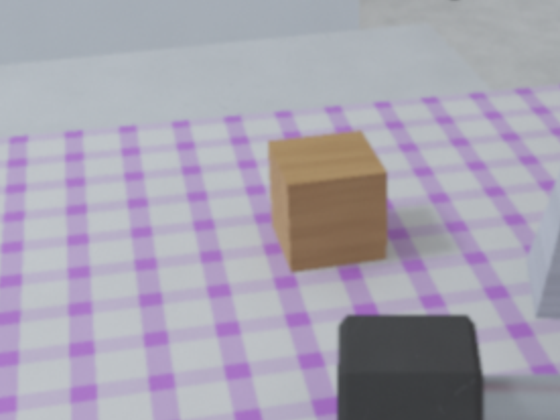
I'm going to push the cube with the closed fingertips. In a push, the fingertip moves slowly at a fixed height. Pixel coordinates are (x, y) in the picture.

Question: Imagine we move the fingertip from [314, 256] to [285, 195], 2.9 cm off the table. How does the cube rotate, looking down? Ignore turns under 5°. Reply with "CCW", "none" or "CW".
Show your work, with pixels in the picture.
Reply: In the picture, it goes mostly up.
The center of mass is at [326, 199]. Projected to the push's height, it's at [326, 190].
The push's line passes left of the center of mass.
Pushing up, left of the center of mass, turns it clockwise.
Answer: CW
